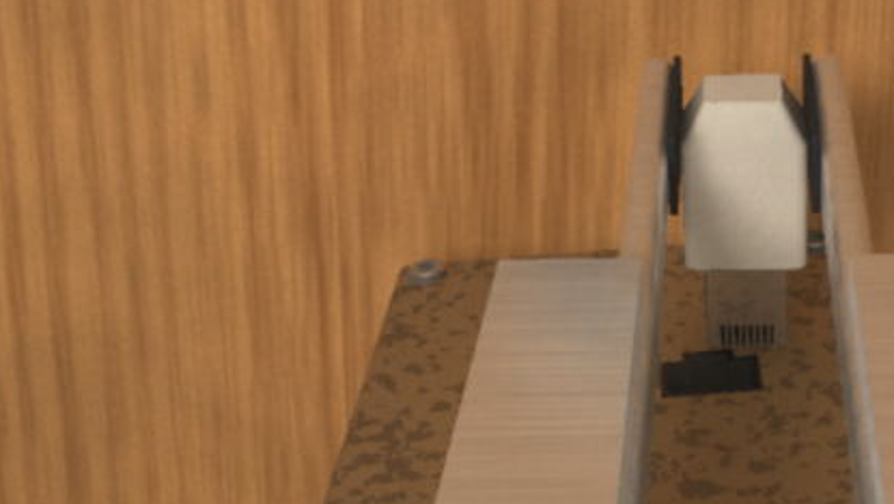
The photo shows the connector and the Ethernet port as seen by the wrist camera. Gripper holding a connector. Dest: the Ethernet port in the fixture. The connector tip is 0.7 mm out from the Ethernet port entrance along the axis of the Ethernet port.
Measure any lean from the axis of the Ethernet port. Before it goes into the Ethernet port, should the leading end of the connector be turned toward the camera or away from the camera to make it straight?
toward

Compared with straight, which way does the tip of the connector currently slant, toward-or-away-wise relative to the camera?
Away from the camera

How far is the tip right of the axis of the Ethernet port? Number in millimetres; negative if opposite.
5.5

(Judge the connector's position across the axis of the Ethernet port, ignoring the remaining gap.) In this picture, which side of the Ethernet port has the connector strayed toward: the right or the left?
It has strayed toward the right.

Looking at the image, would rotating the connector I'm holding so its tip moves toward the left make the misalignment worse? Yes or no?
Yes

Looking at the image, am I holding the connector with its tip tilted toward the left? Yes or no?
Yes

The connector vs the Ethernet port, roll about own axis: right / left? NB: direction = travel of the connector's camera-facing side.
Left

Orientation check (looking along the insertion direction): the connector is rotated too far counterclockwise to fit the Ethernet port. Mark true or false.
False

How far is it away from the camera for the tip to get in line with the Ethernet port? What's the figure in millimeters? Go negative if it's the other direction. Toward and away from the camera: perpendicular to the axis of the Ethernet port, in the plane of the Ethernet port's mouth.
-9.6

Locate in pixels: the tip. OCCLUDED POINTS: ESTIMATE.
(747, 333)

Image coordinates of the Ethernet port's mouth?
(710, 376)

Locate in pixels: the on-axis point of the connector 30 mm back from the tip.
(743, 153)

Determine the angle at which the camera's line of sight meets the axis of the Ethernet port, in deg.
58°

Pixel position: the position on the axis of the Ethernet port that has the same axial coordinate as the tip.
(710, 371)

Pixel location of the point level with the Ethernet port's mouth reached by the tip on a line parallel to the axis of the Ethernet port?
(747, 337)
